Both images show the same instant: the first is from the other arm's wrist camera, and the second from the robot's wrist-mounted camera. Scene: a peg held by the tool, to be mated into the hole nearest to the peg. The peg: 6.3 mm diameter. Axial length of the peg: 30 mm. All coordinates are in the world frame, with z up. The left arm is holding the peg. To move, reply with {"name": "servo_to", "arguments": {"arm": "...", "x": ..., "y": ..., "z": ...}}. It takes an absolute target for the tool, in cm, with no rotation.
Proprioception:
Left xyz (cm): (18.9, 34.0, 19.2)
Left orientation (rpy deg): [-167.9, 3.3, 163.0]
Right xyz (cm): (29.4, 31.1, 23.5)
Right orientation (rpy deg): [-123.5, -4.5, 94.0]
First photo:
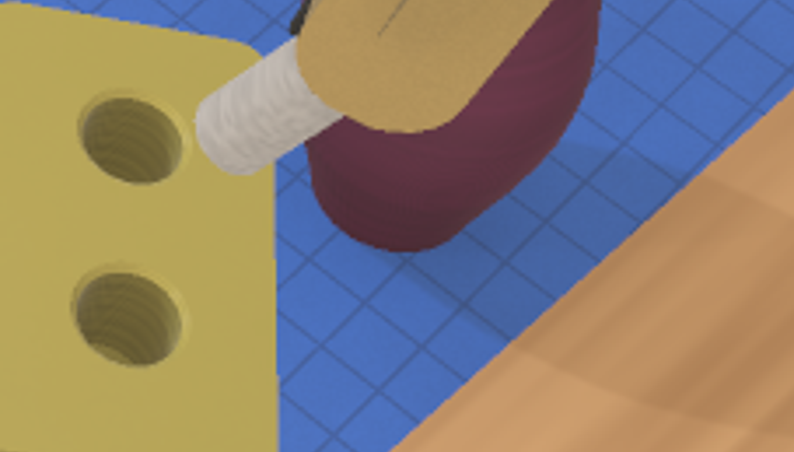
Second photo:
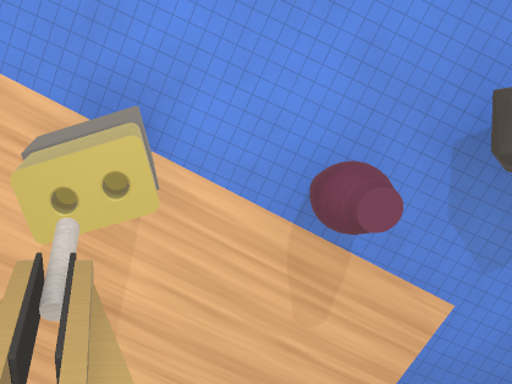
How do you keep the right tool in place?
{"name": "servo_to", "arguments": {"arm": "right", "x": 29.4, "y": 31.1, "z": 23.5}}
